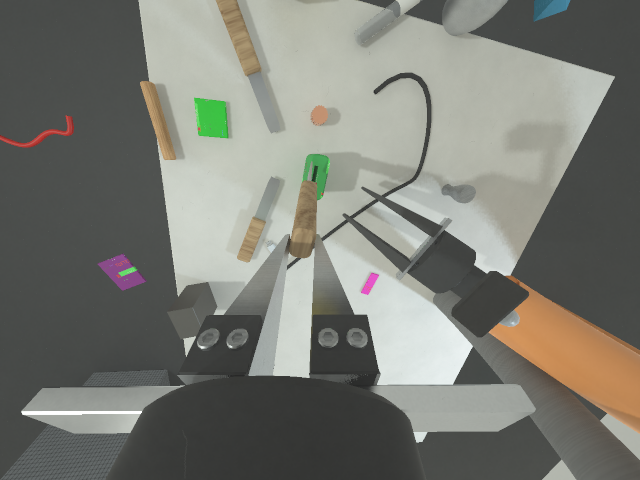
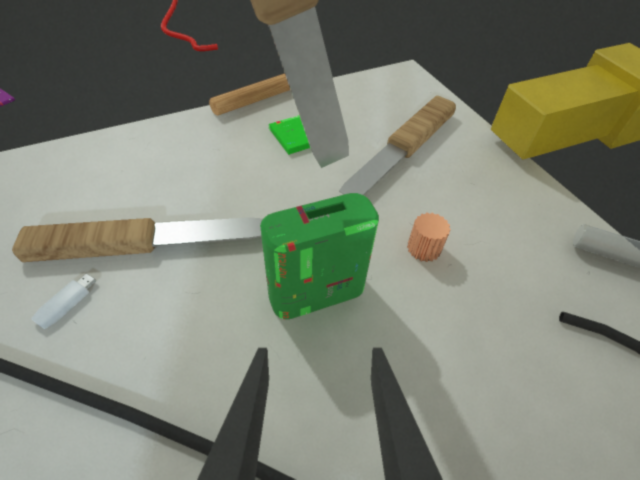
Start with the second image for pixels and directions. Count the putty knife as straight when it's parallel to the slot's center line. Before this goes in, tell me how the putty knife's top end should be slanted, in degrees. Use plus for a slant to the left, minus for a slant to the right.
-16°
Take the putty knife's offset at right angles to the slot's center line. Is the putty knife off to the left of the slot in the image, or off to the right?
It's off to the right.
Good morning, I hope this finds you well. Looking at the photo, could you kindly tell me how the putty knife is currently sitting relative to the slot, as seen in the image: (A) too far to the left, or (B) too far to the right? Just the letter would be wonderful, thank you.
B
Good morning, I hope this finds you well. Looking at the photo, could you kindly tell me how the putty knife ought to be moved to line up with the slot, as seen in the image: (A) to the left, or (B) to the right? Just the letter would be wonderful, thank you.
A
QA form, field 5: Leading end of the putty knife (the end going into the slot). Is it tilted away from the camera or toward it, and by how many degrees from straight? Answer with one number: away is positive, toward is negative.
2°
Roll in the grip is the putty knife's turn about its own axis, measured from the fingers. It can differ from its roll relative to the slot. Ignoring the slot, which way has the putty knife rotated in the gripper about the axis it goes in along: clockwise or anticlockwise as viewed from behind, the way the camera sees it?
clockwise
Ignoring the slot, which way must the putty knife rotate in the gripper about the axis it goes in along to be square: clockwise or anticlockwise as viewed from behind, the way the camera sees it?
anticlockwise
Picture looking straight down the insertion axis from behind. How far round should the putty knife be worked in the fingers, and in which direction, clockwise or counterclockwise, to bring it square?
15° counterclockwise
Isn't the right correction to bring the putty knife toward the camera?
Yes
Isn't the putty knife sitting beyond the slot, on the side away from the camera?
Yes
